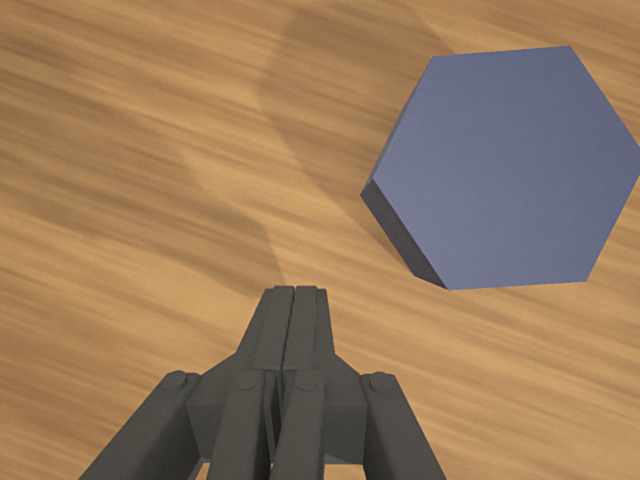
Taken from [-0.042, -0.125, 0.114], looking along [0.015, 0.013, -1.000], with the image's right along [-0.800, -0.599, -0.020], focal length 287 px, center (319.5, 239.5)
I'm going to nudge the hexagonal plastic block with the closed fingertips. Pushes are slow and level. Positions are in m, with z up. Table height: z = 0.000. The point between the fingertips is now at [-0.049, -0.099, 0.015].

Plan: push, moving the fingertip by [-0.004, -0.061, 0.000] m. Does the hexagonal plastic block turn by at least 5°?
Yes

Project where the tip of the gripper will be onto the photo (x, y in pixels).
[414, 176]
